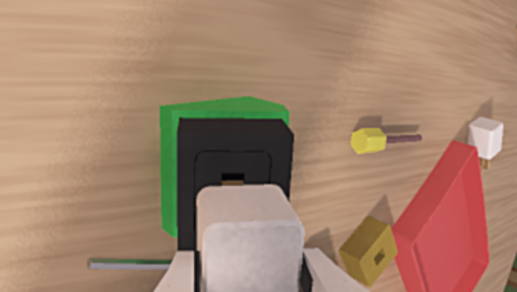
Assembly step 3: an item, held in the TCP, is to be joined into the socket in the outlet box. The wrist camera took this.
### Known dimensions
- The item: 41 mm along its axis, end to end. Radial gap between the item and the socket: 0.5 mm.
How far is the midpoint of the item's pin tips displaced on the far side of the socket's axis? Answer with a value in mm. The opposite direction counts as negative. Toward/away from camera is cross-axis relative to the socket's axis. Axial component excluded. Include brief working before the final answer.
Tip at (231, 202), socket at (232, 195)
Gap along the axis ≈ 10.2 mm
Pushed straight in, it lands at (229, 190)
Its miss has a component of 5.7 px towards the camera
Scale that way ≈ 2.82 px/mm
Offset = 5.7 / 2.82 = 2.0 mm
Final answer: -2.0

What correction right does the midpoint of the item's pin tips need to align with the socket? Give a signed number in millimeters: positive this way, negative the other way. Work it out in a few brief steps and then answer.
Tip at (231, 202), socket at (232, 195)
Gap along the axis ≈ 10.2 mm
Pushed straight in, it lands at (229, 190)
Its miss has a component of 1.9 px left
Scale that way ≈ 3.04 px/mm
Offset = 1.9 / 3.04 = 0.6 mm
Final answer: 0.6

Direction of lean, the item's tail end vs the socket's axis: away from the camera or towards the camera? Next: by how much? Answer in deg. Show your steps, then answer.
Tip at (231, 202)
30 mm back along its center line: (246, 249)
If it were straight, that would be at (239, 249)
The difference has a component of 1.2 px away from the camera
At about 3.48 px/mm, that's 1.2 / 3.48 = 0.3 mm
Its tail end leans asin(0.3 / 30) = 1° that way, so its tip points towards the camera
Final answer: 1° away

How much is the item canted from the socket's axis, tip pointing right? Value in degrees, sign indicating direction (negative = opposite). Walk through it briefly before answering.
Tip at (231, 202)
30 mm back along its center line: (246, 249)
If it were straight, that would be at (239, 249)
The difference has a component of 6.4 px right
At about 4.01 px/mm, that's 6.4 / 4.01 = 1.6 mm
Its tail end leans asin(1.6 / 30) = 3° that way, so its tip points left
Final answer: -3
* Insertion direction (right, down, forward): [0.00, -0.29, 0.96]
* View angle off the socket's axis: 23°
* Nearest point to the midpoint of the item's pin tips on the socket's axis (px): (234, 208)
